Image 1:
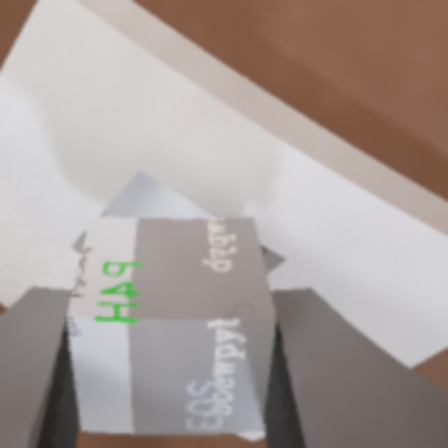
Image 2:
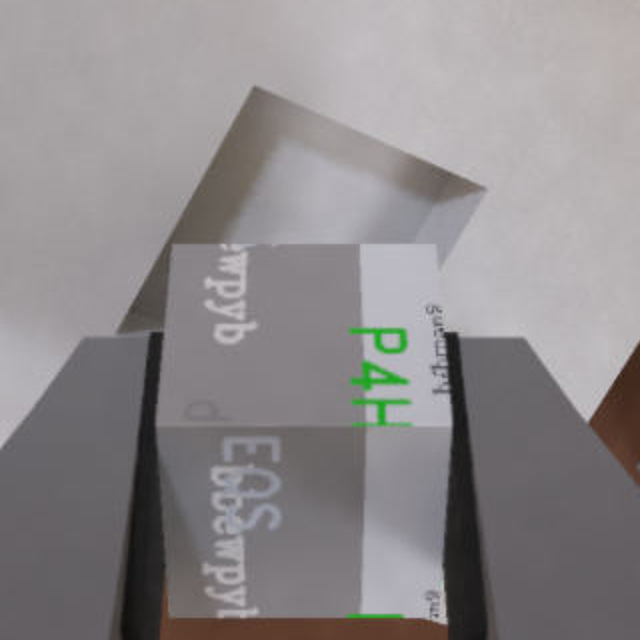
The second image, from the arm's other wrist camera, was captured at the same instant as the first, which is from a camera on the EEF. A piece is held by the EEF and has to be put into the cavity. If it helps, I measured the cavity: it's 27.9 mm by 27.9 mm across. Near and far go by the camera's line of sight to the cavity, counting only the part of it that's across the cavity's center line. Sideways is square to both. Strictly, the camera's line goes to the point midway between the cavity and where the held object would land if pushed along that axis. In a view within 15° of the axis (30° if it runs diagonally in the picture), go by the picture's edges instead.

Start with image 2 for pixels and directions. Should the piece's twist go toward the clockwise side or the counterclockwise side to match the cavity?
clockwise

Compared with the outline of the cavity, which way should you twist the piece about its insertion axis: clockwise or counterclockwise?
Twist it clockwise.

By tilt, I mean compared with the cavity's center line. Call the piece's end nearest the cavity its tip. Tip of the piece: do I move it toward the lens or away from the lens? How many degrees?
Away from the lens, 3°

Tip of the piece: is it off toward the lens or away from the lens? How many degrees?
Toward the lens, 3°

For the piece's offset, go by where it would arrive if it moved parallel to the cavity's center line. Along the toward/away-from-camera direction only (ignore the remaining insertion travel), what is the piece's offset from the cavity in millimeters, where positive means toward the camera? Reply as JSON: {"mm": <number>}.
{"mm": -2}

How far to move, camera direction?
2 mm toward the camera.

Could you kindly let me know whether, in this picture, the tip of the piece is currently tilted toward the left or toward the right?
The tip is tilted toward the right.
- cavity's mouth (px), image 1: (171, 256)
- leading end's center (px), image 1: (171, 278)
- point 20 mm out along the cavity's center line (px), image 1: (129, 346)
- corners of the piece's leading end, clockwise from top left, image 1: (90, 215), (253, 216), (245, 329), (97, 328)
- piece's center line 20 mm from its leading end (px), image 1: (171, 368)
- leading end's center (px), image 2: (303, 341)
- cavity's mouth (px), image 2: (305, 260)
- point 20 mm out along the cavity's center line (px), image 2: (373, 362)
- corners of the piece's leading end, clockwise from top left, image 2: (172, 243), (435, 243), (425, 430), (182, 430)
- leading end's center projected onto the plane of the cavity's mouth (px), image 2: (279, 301)
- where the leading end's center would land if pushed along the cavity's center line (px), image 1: (186, 244)
